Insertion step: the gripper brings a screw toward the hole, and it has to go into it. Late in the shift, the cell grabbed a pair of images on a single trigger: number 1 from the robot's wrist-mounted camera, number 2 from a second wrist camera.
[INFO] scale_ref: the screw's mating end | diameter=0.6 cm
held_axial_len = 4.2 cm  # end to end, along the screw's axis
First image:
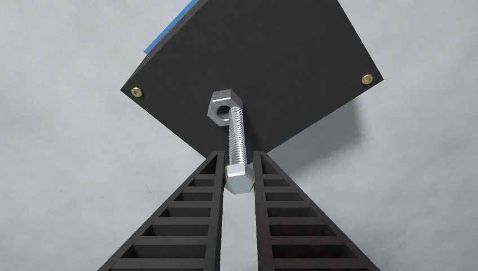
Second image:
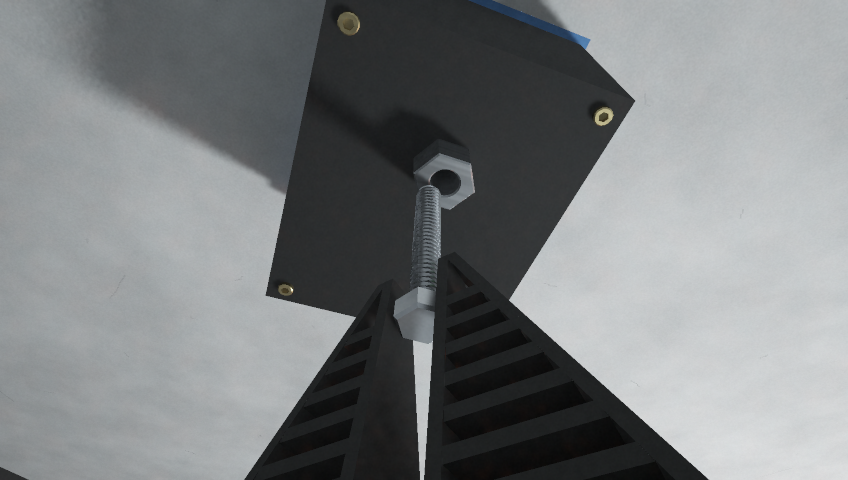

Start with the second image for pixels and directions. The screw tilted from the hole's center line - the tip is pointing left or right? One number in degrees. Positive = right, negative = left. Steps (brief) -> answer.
Tip at (428, 194)
30 mm back along its center line: (425, 278)
If it were straight, that would be at (430, 276)
The difference has a component of 5.0 px left
At about 5.2 px/mm, that's 5.0 / 5.2 = 1.0 mm
Its tail end leans asin(1.0 / 30) = 2° that way, so its tip points right
Final answer: +2
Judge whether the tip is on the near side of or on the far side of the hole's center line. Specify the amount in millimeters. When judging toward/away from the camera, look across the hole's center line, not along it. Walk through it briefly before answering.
The second image: tip at (428, 194), hole at (444, 183)
The first image: tip at (235, 111), hole at (224, 113)
Let g be the gap along the axis, d the offset away from the second image's camera, and s the offset to the right in the second image
s ≈ -3.9 mm
In the second image it looks 2.4 mm out along the axis: 0.5 g + 0.86 d + 0.03 s = 2.4
In the first image it looks -0.9 mm out along the axis: 0.53 g - 0.79 d - 0.3 s = -0.9
Solving: g = 0.2 mm, d = 2.8 mm
Final answer: Far side, 2.8 mm
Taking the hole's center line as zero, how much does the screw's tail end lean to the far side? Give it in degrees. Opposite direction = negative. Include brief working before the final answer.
Tip at (428, 194)
30 mm back along its center line: (425, 278)
If it were straight, that would be at (430, 276)
The difference has a component of 1.9 px to the far side
At about 3.91 px/mm, that's 1.9 / 3.91 = 0.5 mm
Its tail end leans asin(0.5 / 30) = 1° that way, so its tip points to the near side
Final answer: +1
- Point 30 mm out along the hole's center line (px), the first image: (221, 159)
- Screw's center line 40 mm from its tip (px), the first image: (238, 179)
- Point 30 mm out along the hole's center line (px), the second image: (450, 263)
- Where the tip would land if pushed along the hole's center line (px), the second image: (428, 194)
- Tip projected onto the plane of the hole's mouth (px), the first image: (235, 111)
